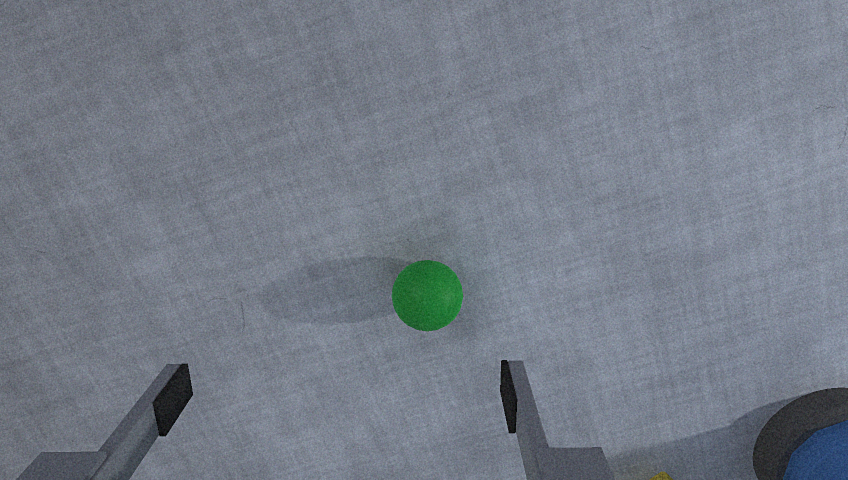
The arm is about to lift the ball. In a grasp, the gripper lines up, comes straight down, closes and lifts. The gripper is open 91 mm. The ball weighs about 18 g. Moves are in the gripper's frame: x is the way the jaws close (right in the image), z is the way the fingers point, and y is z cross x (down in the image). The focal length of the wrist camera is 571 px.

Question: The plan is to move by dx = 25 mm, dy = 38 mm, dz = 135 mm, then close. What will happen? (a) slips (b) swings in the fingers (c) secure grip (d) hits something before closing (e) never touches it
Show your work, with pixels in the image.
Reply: Open fingertips: [344, 298] and [513, 297]
Their height above the table: 20 mm
Way in: clear.
The fingers overlap it by 18 mm from their tips.
Width at the pads: 37 mm
Once gripped, the pads press on it about 10° from head-on.
Weight: about 18 g
Center of mass: [427, 295], 1 mm horizontally from the middle of where it's gripped
The pads can hold that.
Answer: c
